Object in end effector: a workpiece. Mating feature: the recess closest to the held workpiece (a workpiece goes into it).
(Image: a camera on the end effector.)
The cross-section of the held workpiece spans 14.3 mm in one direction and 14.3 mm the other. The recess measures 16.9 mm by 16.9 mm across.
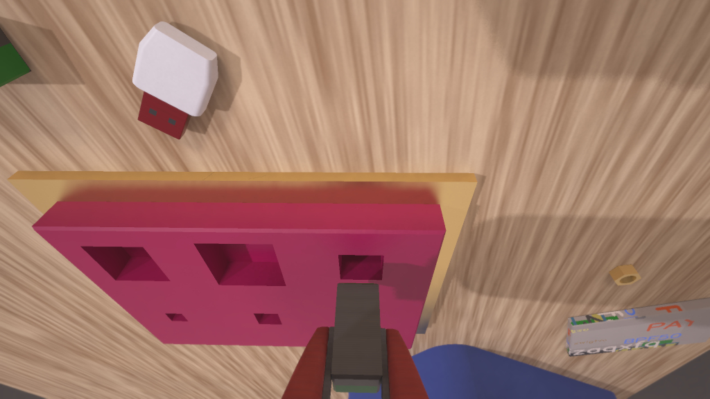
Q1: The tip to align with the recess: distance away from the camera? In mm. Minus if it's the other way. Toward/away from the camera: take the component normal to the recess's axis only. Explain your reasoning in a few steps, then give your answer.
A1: Tip at (357, 292), recess at (361, 268)
Gap along the axis ≈ 10.5 mm
Pushed straight in, it lands at (358, 267)
Its miss has a component of 0.4 px towards the camera
Scale that way ≈ 1.46 px/mm
Offset = 0.4 / 1.46 = 0.3 mm
Final answer: 0.3
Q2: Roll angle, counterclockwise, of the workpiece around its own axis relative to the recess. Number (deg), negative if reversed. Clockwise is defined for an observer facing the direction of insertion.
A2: -1
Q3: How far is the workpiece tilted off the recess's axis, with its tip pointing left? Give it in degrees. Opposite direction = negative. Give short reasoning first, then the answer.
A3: Tip at (357, 292)
30 mm back along its center line: (356, 385)
If it were straight, that would be at (355, 385)
The difference has a component of 0.7 px right
At about 3.42 px/mm, that's 0.7 / 3.42 = 0.2 mm
Its back end leans asin(0.2 / 30) = 0° that way
Final answer: 0
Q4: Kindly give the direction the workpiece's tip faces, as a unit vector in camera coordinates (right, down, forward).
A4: [0.02, -0.69, 0.72]
